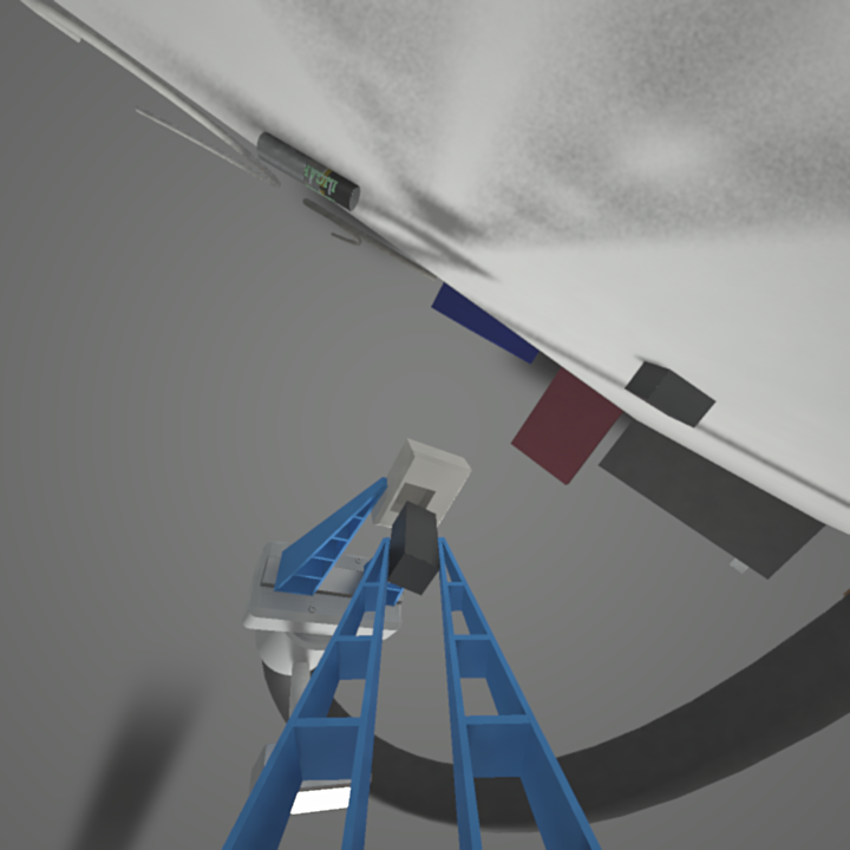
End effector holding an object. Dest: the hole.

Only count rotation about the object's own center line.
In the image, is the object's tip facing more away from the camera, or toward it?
Away

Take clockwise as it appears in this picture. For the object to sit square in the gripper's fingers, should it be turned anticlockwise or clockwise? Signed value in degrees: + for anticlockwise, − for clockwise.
28

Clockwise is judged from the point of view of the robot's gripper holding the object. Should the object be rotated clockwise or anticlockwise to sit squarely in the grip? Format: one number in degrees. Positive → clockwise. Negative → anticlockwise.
-28
